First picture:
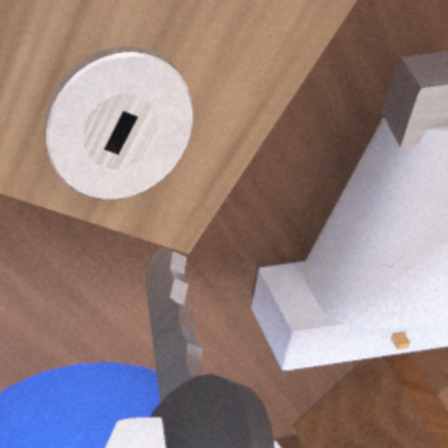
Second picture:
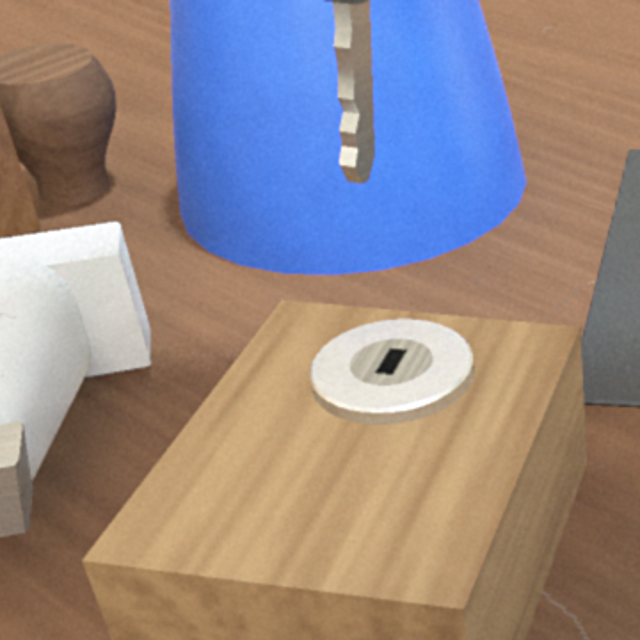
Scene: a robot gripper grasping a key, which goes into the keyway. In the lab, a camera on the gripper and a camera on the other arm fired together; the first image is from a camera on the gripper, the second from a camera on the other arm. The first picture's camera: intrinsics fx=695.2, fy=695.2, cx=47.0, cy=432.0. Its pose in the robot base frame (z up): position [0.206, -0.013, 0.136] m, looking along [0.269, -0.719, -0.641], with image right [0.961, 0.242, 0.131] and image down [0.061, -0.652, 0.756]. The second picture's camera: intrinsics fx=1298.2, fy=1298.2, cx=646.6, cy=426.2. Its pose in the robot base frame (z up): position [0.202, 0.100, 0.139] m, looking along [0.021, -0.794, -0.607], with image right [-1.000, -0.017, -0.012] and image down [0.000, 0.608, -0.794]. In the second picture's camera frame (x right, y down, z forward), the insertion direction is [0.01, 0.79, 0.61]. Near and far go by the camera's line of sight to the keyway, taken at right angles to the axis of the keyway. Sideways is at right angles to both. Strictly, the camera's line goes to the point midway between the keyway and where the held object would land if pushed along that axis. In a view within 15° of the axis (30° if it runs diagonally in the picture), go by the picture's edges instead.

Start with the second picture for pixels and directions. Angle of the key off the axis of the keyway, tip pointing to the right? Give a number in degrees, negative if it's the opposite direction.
-7

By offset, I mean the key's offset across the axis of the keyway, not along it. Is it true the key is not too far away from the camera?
No

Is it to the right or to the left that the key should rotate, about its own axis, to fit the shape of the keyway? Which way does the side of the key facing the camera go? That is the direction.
Right

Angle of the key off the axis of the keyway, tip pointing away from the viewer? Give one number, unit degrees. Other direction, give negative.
-8

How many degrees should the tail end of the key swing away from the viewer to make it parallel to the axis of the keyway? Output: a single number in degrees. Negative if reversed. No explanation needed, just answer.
-8
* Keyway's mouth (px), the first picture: x=120, y=133
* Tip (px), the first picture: x=163, y=253
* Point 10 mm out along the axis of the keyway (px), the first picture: x=133, y=165
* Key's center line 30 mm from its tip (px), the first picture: x=190, y=438
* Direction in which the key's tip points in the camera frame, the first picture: [-0.02, -0.85, 0.53]
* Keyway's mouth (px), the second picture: x=391, y=361
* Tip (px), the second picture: x=358, y=181
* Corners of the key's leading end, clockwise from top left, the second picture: x=347, y=181, x=353, y=178, x=369, y=180, x=362, y=184
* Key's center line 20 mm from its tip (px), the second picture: x=352, y=32
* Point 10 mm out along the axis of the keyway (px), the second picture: x=382, y=304
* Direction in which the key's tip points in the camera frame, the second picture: [-0.07, 0.88, 0.47]
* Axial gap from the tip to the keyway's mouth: 28.0 mm
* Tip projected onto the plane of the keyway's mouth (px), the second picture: x=385, y=350
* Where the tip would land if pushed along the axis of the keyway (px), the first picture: x=122, y=152
